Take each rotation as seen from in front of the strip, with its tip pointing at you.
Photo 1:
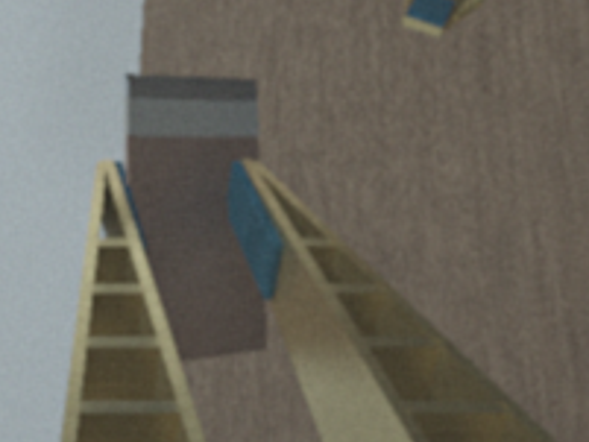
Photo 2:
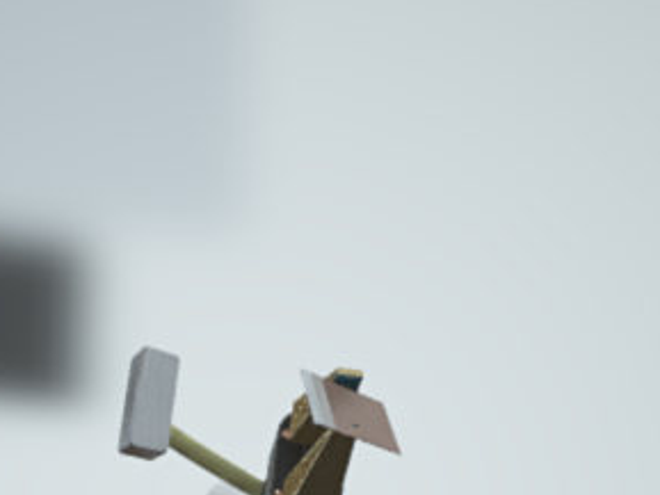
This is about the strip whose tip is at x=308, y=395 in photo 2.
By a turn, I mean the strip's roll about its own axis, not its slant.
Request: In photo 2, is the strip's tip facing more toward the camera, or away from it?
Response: toward
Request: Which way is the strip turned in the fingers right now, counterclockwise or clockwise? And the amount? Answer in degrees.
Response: counterclockwise, 27 degrees
